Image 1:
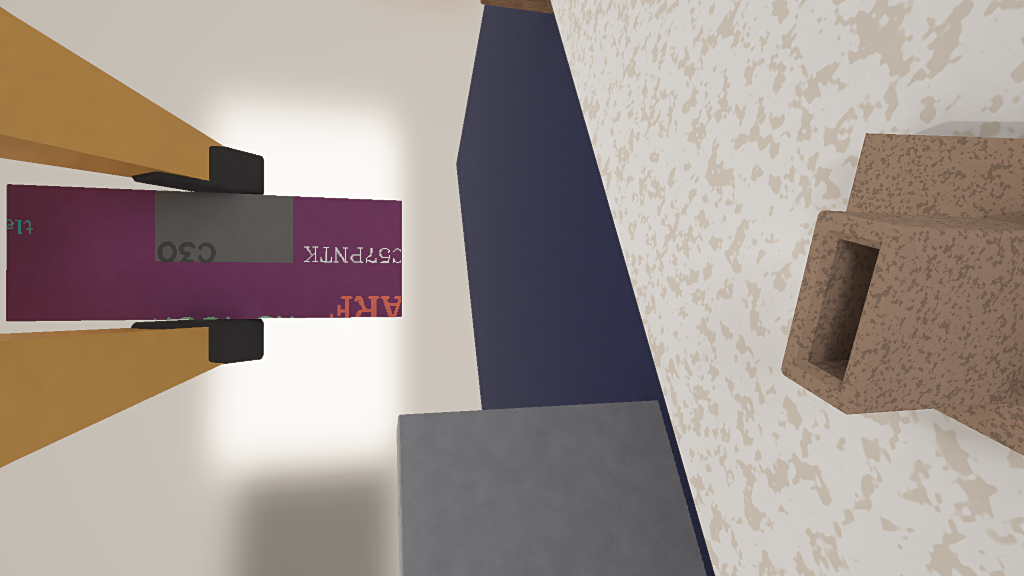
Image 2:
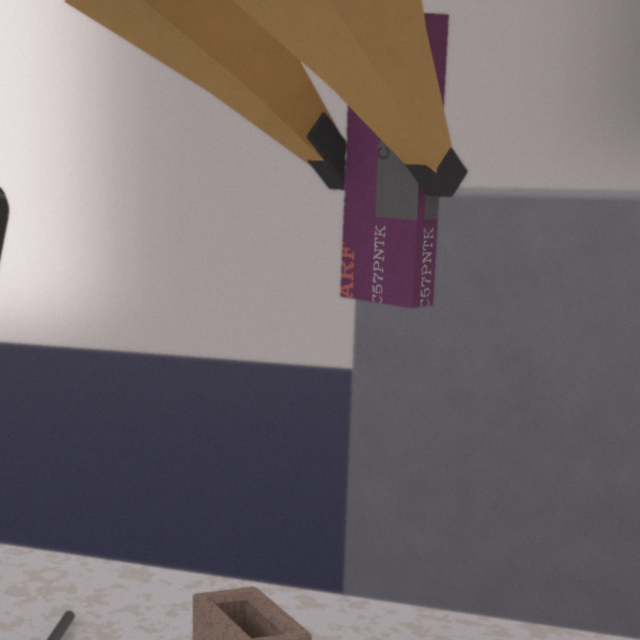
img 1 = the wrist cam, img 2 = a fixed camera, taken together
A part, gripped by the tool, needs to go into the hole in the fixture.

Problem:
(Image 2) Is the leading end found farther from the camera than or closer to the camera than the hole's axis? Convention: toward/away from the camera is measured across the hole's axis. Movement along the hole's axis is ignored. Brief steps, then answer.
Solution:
Image 2: leading end at (385, 301), hole at (250, 614)
Image 1: leading end at (401, 259), hole at (834, 309)
Let g be the gap along the axis, d the offset away from image 2's camera, and s the offset to the right in image 2
s ≈ 31.2 mm
In image 2 it looks 79.1 mm out along the axis: 0.93 g + 0.38 d - 0.02 s = 79.1
In image 1 it looks -11.6 mm across the axis (down is positive): 0.68 d - 0.73 s = -11.6
Solving: g = 79.0 mm, d = 16.4 mm
Final answer: Farther
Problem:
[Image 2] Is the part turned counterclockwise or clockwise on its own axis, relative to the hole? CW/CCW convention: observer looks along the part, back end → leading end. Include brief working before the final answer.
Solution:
Across its leading end, its midline runs from (350, 295) to (422, 307)
Matched to the hole, that would run from (362, 294) to (410, 308)
So it's rolled about 18° counterclockwise
Final answer: Counterclockwise
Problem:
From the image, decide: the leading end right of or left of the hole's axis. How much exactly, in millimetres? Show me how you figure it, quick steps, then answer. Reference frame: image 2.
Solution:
Leading end at (385, 301), hole at (250, 614)
Gap along the axis ≈ 79.5 mm
Pushed straight in, it lands at (371, 598)
Its miss has a component of 121.0 px right
Scale that way ≈ 3.88 px/mm
Offset = 121.0 / 3.88 = 31.2 mm
Final answer: Right, 31.2 mm
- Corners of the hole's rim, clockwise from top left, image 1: (832, 238), (872, 249), (836, 381), (801, 361)
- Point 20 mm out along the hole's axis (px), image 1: (744, 310)
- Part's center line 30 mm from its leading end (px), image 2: (391, 180)
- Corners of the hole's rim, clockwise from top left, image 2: (214, 598), (246, 594), (287, 631), (254, 635)
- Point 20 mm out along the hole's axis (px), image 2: (251, 540)
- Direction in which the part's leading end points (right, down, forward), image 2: [0.01, 0.97, 0.23]
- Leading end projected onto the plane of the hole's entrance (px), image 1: (723, 264)
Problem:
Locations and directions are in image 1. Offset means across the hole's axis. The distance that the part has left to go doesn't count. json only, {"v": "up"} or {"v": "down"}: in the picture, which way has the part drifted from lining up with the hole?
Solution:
{"v": "up"}
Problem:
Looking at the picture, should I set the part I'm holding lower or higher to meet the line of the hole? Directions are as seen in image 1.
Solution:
lower
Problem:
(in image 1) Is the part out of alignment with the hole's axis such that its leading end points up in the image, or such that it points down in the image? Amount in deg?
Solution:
0°
